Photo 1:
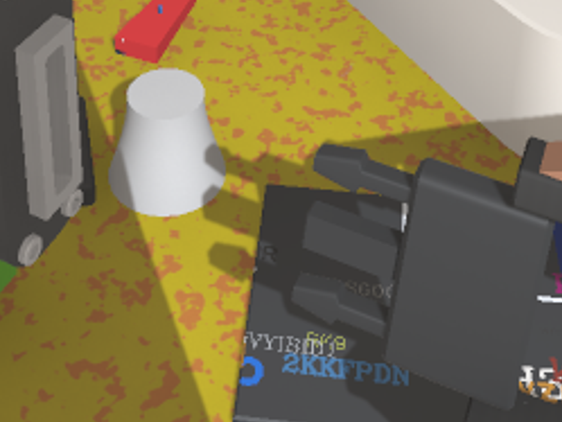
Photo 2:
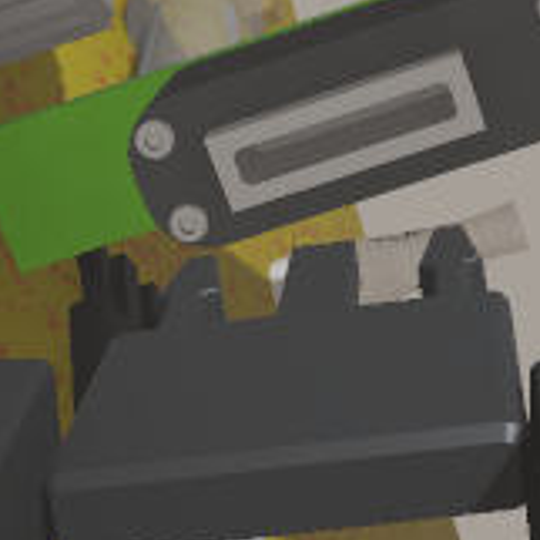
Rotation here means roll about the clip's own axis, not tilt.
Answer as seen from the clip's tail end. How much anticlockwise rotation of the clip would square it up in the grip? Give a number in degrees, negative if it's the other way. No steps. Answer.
-8
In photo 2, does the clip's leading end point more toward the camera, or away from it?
away
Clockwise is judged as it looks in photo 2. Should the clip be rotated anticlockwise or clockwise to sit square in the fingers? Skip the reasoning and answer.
clockwise
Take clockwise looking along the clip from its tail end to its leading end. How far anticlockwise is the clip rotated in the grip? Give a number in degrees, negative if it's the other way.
+8
